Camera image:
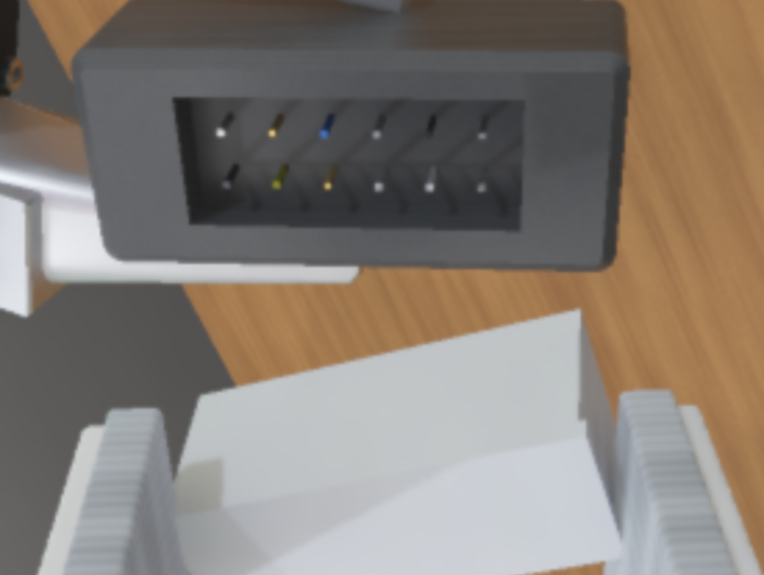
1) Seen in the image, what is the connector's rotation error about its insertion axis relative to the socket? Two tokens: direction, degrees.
anticlockwise 17
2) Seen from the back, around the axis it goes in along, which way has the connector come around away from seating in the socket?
Counterclockwise
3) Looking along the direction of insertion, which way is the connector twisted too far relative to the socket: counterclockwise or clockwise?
counterclockwise
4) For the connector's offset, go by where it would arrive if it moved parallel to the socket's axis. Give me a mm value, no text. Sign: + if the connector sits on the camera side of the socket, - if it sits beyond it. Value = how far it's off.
-8
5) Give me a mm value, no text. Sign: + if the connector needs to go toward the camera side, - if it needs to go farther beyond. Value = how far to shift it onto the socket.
8
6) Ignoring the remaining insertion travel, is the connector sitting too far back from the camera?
Yes.
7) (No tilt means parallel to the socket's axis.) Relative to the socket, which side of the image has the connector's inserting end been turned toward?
Left
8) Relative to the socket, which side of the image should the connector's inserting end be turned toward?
Right
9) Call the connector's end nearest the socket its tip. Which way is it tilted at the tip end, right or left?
left
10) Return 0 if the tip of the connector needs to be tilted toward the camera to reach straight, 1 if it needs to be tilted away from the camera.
1
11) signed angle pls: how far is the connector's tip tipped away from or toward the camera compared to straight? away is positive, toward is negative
-10°
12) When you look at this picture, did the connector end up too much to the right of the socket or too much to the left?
right
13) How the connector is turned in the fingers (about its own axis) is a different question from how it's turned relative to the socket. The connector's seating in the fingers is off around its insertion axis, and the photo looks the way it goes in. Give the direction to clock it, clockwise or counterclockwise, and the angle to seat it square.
clockwise, 18°
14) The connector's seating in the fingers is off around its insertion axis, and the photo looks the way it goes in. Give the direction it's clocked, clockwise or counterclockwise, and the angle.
counterclockwise, 18°
